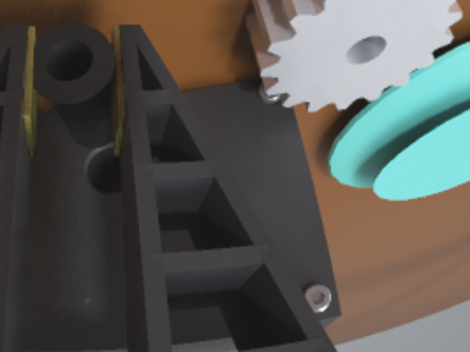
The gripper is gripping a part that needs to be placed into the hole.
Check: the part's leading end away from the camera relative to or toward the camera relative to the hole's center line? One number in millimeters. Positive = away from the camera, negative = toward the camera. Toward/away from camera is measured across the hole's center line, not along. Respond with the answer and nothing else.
0.9
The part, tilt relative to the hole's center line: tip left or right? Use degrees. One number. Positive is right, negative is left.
0
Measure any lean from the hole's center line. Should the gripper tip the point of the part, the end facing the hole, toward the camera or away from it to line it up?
Toward the camera
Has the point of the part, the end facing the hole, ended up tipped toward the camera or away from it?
Away from it
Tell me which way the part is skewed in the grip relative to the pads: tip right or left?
right
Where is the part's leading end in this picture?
(94, 124)
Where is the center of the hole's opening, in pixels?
(111, 167)
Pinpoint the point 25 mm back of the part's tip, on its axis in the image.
(73, 71)
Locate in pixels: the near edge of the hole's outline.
(120, 188)
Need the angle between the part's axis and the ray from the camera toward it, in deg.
27°
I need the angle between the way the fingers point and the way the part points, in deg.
84°
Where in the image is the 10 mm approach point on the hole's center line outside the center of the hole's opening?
(105, 151)
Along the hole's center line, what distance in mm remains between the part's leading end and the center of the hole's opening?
23.4 mm
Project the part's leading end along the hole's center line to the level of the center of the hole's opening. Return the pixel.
(111, 164)
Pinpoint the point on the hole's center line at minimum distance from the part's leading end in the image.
(94, 127)
